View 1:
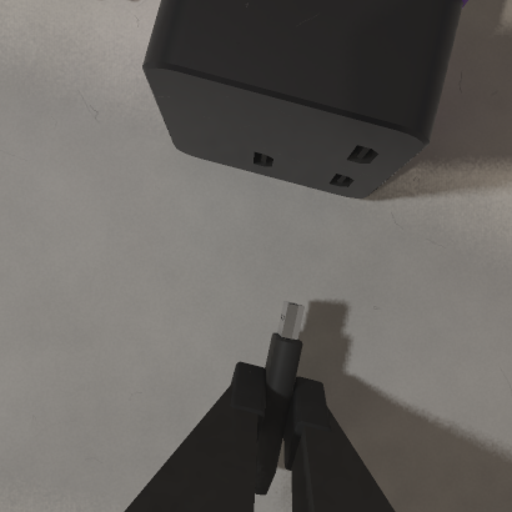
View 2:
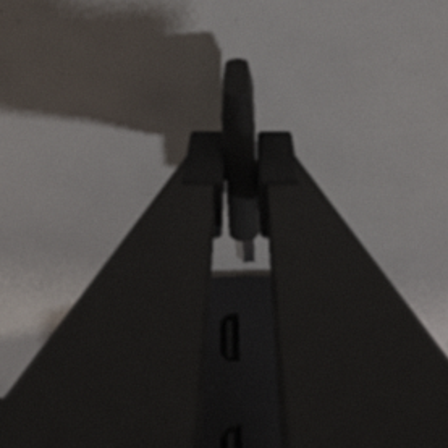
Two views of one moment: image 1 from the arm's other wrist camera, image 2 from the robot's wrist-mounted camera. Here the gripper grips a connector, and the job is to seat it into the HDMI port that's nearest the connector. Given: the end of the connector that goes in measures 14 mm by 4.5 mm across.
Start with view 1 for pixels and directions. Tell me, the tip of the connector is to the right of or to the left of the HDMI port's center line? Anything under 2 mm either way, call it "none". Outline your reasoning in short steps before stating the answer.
Tip at [294, 303], HDMI port at [341, 181]
Gap along the axis ≈ 34.4 mm
Pushed straight in, it lands at [326, 177]
Its miss has a component of 15.8 px to the left
Scale that way ≈ 3.77 px/mm
Offset = 15.8 / 3.77 = 4.2 mm
Answer: Left

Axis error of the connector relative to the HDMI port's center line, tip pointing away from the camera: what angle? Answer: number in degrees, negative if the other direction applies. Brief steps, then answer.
Tip at [294, 303]
30 mm back along its center line: [270, 416]
If it were straight, that would be at [265, 416]
The difference has a component of 0.7 px further from the camera
At about 0.57 px/mm, that's 0.7 / 0.57 = 1.2 mm
Its rear end leans asin(1.2 / 30) = 2° that way, so its tip points nearer to the camera
Answer: -2

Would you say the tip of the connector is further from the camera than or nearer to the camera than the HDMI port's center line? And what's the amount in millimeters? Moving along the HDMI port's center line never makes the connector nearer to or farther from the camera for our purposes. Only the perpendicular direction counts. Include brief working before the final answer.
View 1: tip at [294, 303], HDMI port at [341, 181]
View 2: tip at [245, 241], HDMI port at [229, 336]
Let g be the gap along the axis, d the offset away from view 1's camera, and s the offset to the right in view 1
s ≈ -4.2 mm
In view 1 it looks 33.7 mm out along the axis: 0.98 g + 0.21 d = 33.7
In view 2 it looks 21.2 mm out along the axis: 0.6 g + 0.8 d - 0.07 s = 21.2
Solving: g = 34.3 mm, d = 0.4 mm
Answer: 0.4 mm further

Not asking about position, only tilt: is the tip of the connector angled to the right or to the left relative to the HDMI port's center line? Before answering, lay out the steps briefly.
Tip at [294, 303]
30 mm back along its center line: [270, 416]
If it were straight, that would be at [265, 416]
The difference has a component of 4.6 px to the right
At about 3.88 px/mm, that's 4.6 / 3.88 = 1.2 mm
Its rear end leans asin(1.2 / 30) = 2° that way, so its tip points to the left
Answer: Left
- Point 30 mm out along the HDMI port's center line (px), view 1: [314, 290]
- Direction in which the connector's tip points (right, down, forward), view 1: [0.21, -0.98, 0.05]
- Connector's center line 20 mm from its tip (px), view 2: [242, 177]
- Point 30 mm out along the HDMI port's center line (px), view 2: [228, 256]
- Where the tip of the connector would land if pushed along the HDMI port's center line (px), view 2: [245, 334]
